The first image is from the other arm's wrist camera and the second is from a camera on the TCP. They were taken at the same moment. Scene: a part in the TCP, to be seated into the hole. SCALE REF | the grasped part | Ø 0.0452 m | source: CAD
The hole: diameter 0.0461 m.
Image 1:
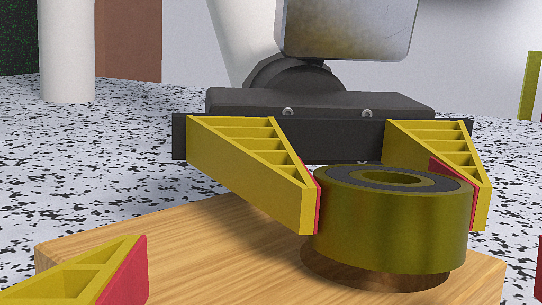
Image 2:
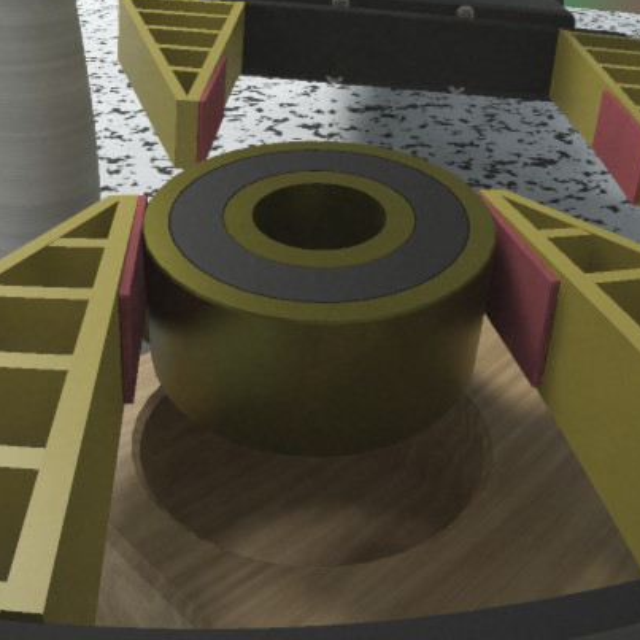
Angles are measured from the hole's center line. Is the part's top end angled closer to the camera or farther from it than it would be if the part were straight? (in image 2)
It's angled closer to the camera.
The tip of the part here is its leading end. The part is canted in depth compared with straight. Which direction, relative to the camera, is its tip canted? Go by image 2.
Away from the camera
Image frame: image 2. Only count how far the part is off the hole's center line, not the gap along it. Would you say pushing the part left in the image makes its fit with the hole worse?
Yes
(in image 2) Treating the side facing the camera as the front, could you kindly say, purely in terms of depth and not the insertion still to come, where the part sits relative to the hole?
Behind it
